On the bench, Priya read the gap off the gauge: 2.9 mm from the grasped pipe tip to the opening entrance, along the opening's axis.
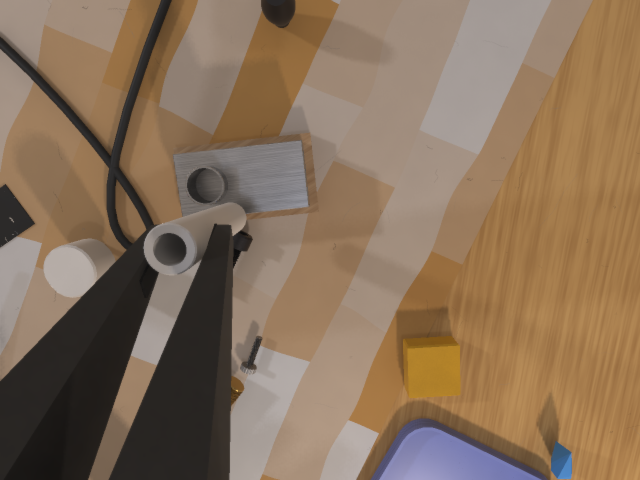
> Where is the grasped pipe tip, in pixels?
(230, 218)
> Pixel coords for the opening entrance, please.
(204, 185)
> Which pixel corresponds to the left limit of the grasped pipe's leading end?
(215, 218)
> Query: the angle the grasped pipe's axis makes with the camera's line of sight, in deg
12
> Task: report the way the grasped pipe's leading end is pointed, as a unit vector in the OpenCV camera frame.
[0.00, -0.15, 0.99]
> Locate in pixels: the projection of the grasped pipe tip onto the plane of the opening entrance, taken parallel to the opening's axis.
(231, 217)
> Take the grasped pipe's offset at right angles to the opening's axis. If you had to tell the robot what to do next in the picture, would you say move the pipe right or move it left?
I'd say move it left.
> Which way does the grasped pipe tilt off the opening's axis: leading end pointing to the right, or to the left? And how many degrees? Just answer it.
0°
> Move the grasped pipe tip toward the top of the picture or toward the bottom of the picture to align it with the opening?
Up
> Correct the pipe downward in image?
No
